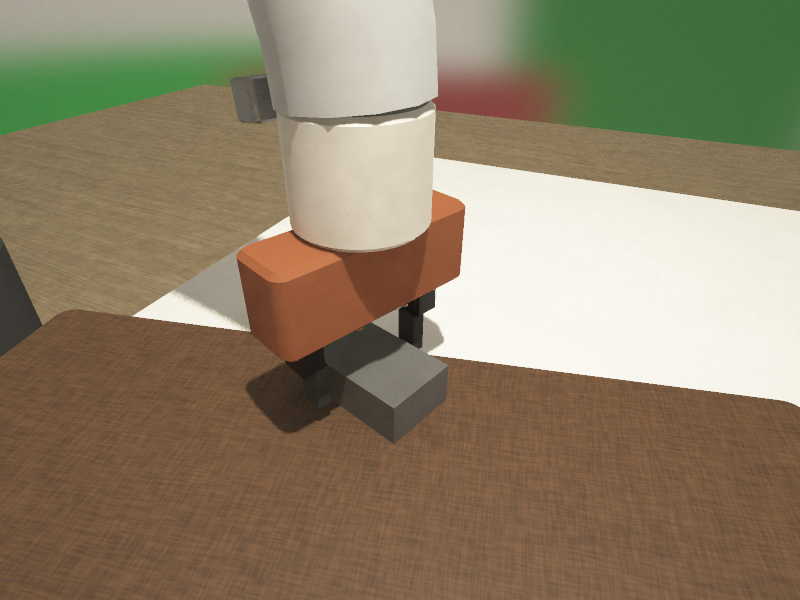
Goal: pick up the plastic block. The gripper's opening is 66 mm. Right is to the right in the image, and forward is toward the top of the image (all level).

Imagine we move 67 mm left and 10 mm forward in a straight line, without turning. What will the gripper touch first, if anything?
The plastic block
